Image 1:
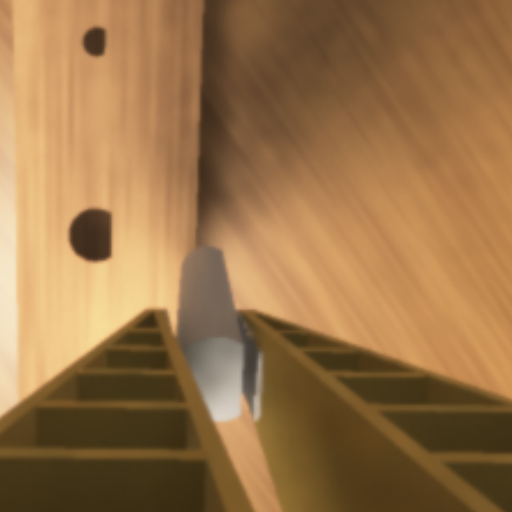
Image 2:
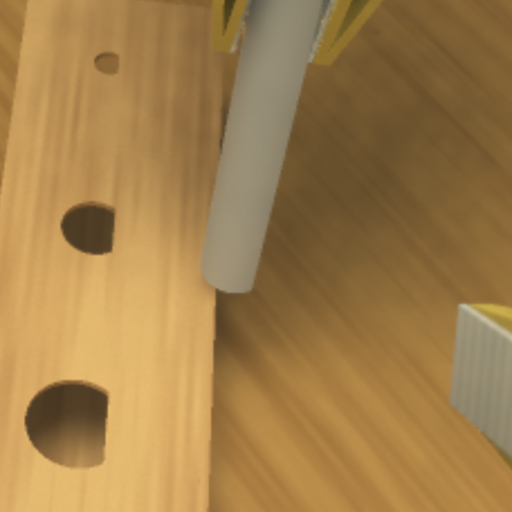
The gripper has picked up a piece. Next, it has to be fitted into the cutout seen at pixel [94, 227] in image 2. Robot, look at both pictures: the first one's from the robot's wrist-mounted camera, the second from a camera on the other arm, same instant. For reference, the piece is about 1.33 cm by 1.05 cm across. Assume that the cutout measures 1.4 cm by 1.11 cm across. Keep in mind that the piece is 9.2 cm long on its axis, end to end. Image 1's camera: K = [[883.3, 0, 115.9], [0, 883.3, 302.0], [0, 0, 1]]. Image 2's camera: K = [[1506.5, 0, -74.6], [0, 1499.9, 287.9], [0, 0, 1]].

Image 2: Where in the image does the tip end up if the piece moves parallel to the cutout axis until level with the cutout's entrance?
x=229, y=276
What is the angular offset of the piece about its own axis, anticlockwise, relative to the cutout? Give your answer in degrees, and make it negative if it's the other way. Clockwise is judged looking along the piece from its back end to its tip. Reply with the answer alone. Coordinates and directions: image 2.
0
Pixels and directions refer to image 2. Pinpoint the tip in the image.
x=233, y=266
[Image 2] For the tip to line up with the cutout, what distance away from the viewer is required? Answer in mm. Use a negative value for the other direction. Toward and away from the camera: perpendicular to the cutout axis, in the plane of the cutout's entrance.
4.1
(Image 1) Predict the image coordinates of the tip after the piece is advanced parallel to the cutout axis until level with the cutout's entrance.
x=205, y=269
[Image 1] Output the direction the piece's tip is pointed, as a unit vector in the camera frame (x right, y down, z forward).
[0.08, -0.21, 0.97]
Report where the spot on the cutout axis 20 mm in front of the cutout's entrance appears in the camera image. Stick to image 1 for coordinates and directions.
x=91, y=247
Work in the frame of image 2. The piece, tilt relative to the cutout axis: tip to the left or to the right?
Right
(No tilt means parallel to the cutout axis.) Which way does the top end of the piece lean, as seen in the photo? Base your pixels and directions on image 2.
Left
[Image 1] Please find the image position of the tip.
x=206, y=272
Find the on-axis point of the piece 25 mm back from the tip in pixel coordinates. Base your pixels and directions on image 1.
x=208, y=291
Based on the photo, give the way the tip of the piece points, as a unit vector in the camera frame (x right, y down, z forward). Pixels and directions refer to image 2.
[0.03, 0.58, 0.81]
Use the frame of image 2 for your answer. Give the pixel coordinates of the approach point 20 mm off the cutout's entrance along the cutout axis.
x=105, y=166
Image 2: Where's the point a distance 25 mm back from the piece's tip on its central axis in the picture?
x=250, y=188
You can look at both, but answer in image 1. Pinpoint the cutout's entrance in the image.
x=95, y=235
